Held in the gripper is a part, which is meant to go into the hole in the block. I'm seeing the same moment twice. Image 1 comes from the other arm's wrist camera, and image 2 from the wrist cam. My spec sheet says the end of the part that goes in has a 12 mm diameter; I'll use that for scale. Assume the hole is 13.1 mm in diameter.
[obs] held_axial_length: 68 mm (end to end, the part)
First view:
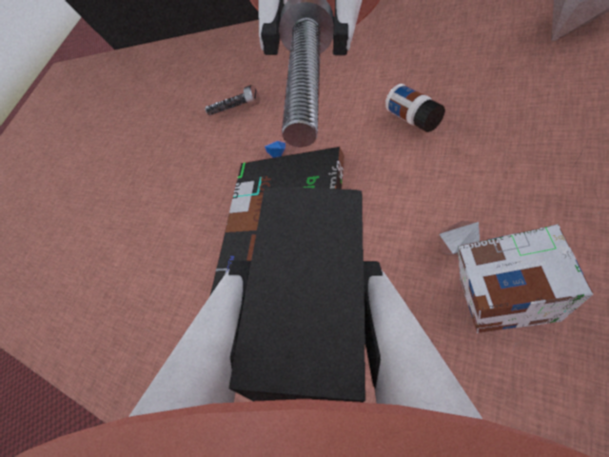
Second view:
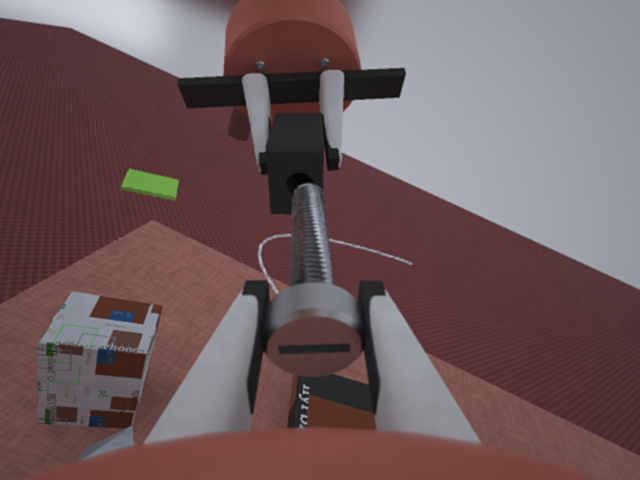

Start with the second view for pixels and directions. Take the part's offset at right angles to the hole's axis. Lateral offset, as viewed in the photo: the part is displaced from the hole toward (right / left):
Right
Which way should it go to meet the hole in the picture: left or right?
Left
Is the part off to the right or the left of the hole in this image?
The right
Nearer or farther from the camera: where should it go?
farther
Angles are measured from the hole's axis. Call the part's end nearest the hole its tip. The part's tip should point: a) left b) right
b
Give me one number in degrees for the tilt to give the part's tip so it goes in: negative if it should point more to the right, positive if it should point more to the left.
-2°
